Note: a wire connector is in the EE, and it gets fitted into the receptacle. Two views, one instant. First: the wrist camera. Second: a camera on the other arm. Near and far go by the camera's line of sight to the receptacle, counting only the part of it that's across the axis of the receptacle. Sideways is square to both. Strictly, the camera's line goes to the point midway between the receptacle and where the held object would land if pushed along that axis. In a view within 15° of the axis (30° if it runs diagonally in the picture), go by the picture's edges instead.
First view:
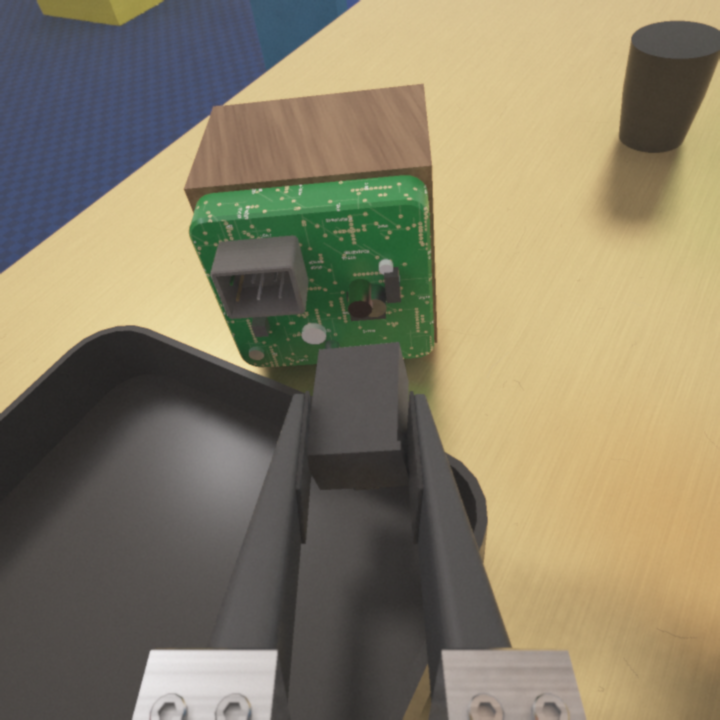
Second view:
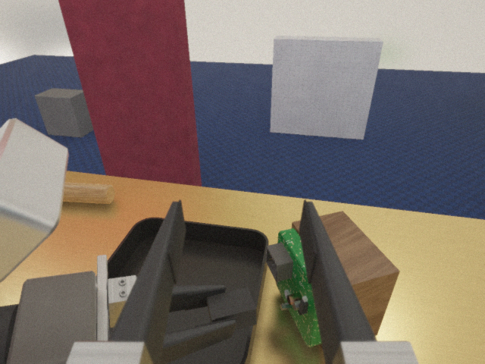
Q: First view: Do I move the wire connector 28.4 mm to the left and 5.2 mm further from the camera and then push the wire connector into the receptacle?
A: Not yet. Swing the wire connector's rear end 2 degrees to the right, pivoting on its tip. Turn it 5 degrees clockwise, as seen from its rear end. Then make that move, and slide it straight in.
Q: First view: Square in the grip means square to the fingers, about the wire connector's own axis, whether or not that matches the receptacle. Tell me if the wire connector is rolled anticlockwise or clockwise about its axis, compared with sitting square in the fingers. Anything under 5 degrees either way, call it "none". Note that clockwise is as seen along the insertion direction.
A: anticlockwise
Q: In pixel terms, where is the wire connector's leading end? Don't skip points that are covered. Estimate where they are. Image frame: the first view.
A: x=364, y=364
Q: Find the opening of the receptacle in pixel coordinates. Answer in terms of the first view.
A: x=259, y=294
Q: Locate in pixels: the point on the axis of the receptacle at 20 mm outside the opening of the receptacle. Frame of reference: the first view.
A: x=248, y=351
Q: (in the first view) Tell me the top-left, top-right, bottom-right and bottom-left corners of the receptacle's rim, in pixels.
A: x=215, y=276, x=288, y=270, x=299, y=311, x=232, y=316
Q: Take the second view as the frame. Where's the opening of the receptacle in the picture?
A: x=271, y=263
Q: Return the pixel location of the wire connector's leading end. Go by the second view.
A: x=252, y=305
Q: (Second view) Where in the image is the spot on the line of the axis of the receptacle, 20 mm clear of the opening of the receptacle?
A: x=245, y=270
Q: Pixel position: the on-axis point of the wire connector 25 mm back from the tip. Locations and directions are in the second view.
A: x=215, y=314
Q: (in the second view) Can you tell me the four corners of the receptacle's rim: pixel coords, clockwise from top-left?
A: x=266, y=247, x=276, y=265, x=275, y=280, x=266, y=261
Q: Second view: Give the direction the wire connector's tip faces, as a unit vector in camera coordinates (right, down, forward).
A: [0.96, -0.15, 0.22]
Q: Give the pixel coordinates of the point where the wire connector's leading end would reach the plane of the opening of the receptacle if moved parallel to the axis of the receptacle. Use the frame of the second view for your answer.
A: x=286, y=295
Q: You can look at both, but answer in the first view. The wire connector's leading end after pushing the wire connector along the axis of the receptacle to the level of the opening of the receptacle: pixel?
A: x=366, y=292
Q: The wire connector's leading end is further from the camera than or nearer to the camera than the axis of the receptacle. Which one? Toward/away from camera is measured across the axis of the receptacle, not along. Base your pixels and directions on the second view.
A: nearer
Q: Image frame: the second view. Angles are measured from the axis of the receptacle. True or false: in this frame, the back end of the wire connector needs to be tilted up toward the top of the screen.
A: False
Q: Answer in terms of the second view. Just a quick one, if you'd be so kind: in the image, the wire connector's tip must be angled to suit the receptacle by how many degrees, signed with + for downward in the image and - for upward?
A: -2°
